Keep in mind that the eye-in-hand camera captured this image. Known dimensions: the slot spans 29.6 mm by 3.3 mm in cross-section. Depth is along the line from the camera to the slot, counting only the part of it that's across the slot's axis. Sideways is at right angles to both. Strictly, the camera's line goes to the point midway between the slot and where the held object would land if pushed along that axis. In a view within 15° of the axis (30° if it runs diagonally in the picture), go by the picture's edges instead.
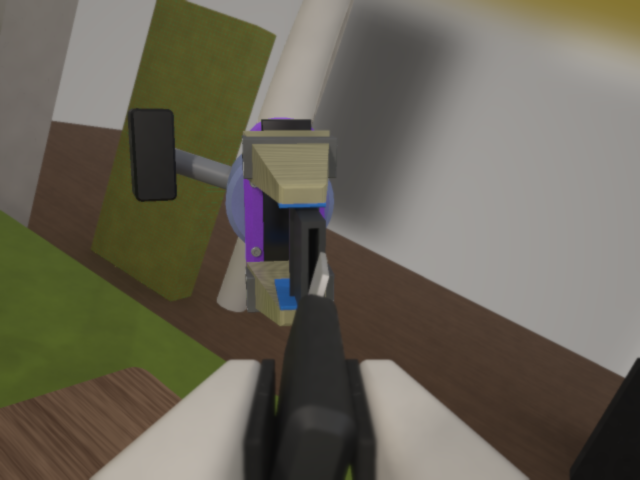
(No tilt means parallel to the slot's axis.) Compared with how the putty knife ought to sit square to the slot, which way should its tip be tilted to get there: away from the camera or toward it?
Toward it

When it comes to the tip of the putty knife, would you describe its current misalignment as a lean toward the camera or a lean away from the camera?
Away

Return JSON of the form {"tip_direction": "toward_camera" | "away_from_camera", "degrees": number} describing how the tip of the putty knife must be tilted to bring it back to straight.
{"tip_direction": "toward_camera", "degrees": 10}

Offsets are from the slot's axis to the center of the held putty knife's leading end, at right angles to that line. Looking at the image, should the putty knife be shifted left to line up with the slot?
No

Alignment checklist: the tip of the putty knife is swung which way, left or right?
right

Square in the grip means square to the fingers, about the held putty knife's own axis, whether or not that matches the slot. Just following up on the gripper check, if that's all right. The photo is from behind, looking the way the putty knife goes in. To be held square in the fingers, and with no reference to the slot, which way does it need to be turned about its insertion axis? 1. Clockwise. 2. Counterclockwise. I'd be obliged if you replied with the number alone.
2

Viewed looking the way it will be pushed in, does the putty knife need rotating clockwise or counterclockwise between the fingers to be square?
counterclockwise

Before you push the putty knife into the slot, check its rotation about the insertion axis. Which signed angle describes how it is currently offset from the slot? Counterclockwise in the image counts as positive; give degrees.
-15°
